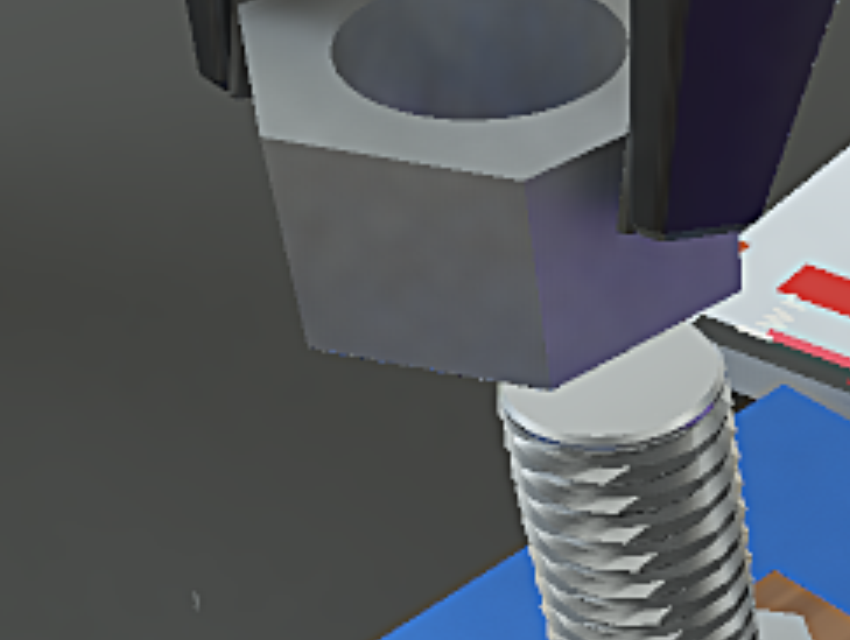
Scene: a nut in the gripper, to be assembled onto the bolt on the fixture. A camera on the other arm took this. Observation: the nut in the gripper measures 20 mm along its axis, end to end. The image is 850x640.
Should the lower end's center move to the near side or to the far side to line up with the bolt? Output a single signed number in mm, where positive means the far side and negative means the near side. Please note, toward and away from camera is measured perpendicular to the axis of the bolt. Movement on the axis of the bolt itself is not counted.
8

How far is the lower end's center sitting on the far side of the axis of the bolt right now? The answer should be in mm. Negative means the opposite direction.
-8

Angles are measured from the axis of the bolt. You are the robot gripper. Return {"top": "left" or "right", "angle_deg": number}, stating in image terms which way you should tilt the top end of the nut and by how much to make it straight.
{"top": "left", "angle_deg": 3}
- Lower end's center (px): (511, 253)
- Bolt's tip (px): (611, 371)
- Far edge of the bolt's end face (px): (599, 311)
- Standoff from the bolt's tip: 20 mm
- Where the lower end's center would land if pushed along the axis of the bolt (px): (546, 431)
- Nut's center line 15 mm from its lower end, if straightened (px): (480, 103)
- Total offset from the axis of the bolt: 11 mm
